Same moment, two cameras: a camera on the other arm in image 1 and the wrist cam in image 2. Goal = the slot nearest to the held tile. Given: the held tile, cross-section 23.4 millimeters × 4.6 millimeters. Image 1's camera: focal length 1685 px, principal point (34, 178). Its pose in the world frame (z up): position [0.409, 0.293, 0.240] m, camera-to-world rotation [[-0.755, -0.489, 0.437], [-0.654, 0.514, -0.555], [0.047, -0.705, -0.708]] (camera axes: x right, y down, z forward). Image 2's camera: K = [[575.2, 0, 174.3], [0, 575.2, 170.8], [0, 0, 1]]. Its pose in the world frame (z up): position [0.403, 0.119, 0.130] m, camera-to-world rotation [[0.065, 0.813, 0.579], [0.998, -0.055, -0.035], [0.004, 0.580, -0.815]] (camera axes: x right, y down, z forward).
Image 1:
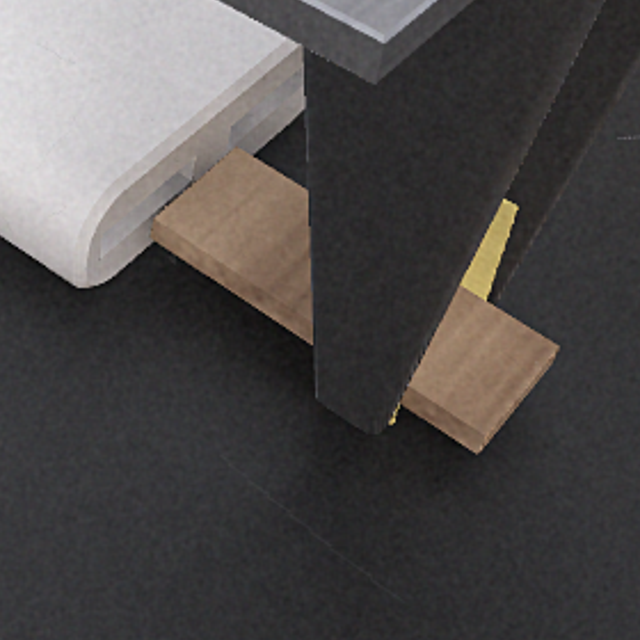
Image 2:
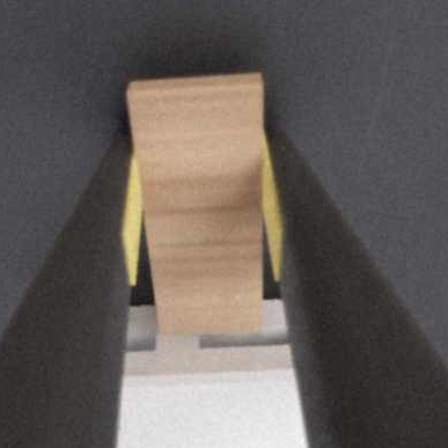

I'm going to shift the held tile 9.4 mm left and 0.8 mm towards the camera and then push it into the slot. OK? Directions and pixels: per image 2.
No. That move goes the wrong way. Swing the held tile's rear end 2° towards the camera, pivoting on its leading end. Shift the held tile 9.4 mm right and 0.8 mm towards the camera. Then slide it straight in.
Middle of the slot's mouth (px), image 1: (148, 206)
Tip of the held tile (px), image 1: (193, 190)
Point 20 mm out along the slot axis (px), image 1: (247, 269)
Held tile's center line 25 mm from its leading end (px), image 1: (317, 270)
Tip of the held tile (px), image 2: (210, 326)
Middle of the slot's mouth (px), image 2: (251, 336)
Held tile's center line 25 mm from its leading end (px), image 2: (205, 244)
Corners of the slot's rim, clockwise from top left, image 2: (198, 328), (301, 324), (306, 344), (199, 349)
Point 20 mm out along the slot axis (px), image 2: (252, 275)
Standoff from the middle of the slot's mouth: 2.3 mm
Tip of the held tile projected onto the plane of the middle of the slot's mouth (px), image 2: (211, 333)
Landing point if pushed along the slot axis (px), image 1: (182, 183)
